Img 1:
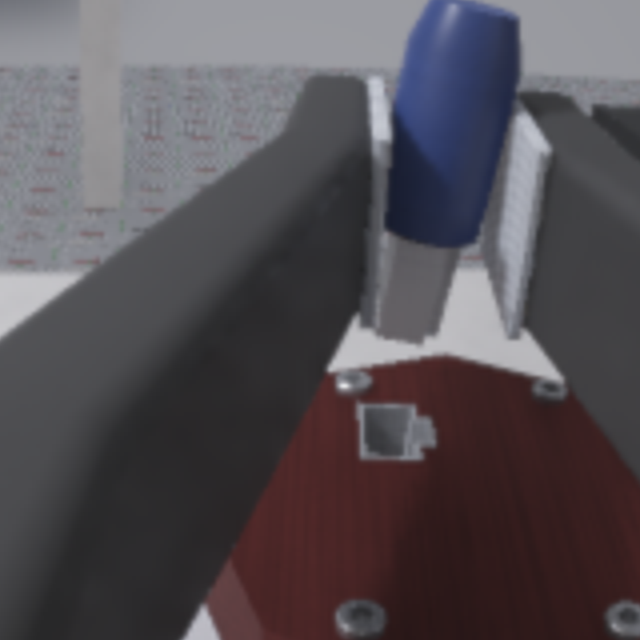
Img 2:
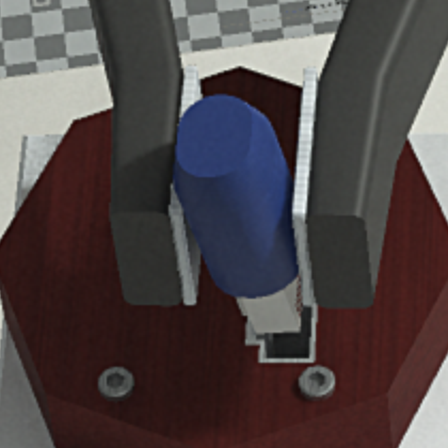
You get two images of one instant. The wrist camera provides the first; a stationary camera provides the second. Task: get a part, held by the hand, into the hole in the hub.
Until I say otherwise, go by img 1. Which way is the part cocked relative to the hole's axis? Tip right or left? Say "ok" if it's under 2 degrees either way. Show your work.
Tip at (396, 323)
30 mm back along its center line: (449, 114)
If it were straight, that would be at (418, 112)
The difference has a component of 31.2 px right
At about 7.89 px/mm, that's 31.2 / 7.89 = 4.0 mm
Its top leans asin(4.0 / 30) = 8° that way, so its tip points left
=> left
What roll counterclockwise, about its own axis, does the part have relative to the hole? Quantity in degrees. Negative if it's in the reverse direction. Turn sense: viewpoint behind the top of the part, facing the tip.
-1
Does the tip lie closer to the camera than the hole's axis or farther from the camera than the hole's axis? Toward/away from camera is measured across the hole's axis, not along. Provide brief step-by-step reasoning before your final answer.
Img 1: tip at (396, 323), hole at (388, 430)
Img 2: tip at (280, 299), hole at (288, 326)
Let g be the gap along the axis, d the offset away from img 1's camera, and s the offset to the right in img 1
s ≈ -0.7 mm
In img 1 it looks 14.7 mm out along the axis: 0.82 g + 0.57 d = 14.7
In img 2 it looks 4.0 mm out along the axis: 0.57 g - 0.79 d + 0.22 s = 4.0
Solving: g = 14.4 mm, d = 5.1 mm
=> farther
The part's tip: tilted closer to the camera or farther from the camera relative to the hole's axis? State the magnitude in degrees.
closer, 4 degrees
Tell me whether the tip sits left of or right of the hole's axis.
left
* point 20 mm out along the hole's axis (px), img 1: (404, 304)
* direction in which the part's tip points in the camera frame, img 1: [-0.19, 0.92, 0.35]
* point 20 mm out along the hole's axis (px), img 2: (279, 249)
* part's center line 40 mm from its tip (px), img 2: (221, 152)
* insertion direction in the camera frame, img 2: [0.02, 0.63, 0.78]
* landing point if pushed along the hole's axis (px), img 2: (287, 353)
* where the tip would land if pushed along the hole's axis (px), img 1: (386, 410)
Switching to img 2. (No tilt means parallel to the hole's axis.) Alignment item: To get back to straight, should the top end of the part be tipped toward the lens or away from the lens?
The top end should be tipped 2° away from the lens.
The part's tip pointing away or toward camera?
away
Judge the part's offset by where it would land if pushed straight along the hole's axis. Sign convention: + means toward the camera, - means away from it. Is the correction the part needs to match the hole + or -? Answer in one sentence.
The correction is -.
